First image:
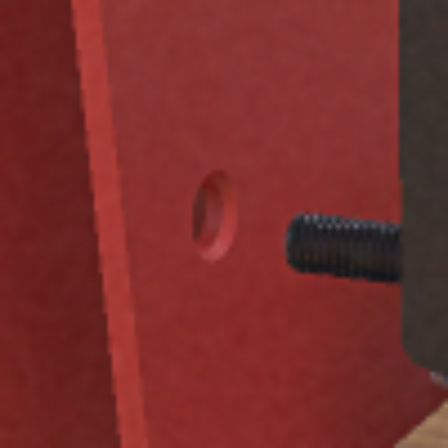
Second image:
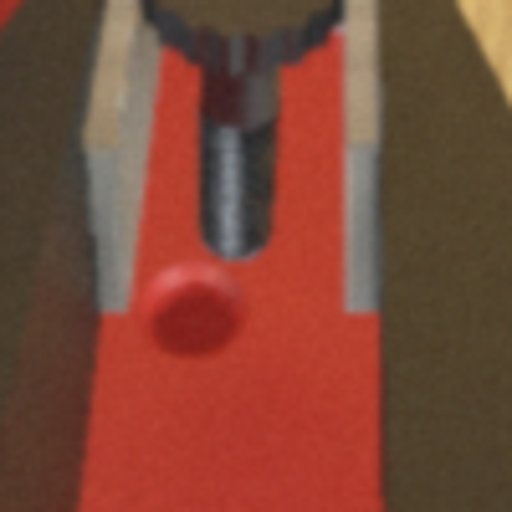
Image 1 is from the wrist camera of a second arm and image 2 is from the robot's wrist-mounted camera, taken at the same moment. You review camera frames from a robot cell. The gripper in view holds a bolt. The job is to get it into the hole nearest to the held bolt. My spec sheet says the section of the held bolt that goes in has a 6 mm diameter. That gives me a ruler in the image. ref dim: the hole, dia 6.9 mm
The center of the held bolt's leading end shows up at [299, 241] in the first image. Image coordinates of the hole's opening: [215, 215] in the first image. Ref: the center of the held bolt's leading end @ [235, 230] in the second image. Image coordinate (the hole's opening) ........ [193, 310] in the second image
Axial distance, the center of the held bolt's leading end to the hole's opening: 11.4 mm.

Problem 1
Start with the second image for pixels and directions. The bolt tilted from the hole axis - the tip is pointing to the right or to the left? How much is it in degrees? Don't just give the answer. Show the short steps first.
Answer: Tip at [235, 230]
20 mm back along its center line: [240, 73]
If it were straight, that would be at [224, 72]
The difference has a component of 16.4 px to the right
At about 14.27 px/mm, that's 16.4 / 14.27 = 1.1 mm
Its rear end leans asin(1.1 / 20) = 3° that way, so its tip points to the left
Answer: left, 3 deg
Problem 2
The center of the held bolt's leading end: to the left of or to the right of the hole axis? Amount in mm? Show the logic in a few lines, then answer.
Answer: Tip at [235, 230], hole at [193, 310]
Gap along the axis ≈ 11.4 mm
Pushed straight in, it lands at [241, 309]
Its miss has a component of 48.1 px to the right
Scale that way ≈ 12.4 px/mm
Offset = 48.1 / 12.4 = 3.9 mm
Answer: right, 3.9 mm
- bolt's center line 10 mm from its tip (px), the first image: [389, 252]
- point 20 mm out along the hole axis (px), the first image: [396, 232]
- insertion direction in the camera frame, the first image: [-0.89, -0.07, 0.45]
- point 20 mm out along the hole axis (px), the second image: [178, 168]
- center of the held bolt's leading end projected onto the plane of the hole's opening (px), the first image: [195, 231]
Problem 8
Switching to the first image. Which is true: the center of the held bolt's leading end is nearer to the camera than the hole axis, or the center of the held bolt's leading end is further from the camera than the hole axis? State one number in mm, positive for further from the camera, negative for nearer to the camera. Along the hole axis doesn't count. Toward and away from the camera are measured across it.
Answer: -3.5
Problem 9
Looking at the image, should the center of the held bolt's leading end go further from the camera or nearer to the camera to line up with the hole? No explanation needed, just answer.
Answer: further
